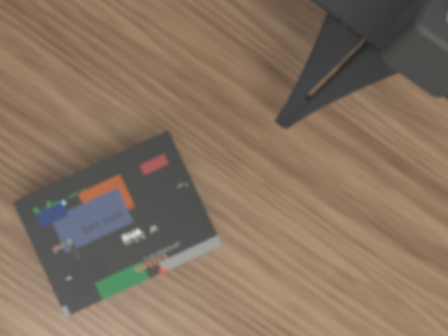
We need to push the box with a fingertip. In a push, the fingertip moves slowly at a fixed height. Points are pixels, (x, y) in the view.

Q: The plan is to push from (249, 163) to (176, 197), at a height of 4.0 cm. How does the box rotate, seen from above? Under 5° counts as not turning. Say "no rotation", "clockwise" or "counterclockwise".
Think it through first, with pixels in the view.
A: In the view, it goes mostly left.
The center of mass is at (115, 225).
The push's line passes through the center of mass.
Pushing left, through the center of mass, slides it with almost no turn.
Answer: no rotation
